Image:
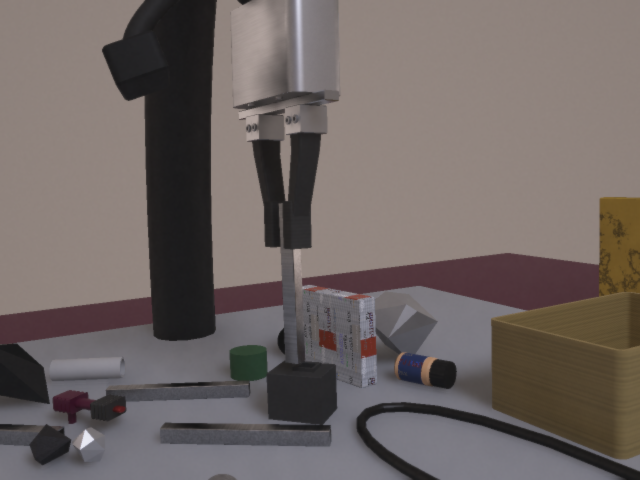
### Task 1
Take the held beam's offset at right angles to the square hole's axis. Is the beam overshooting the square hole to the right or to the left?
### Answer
left
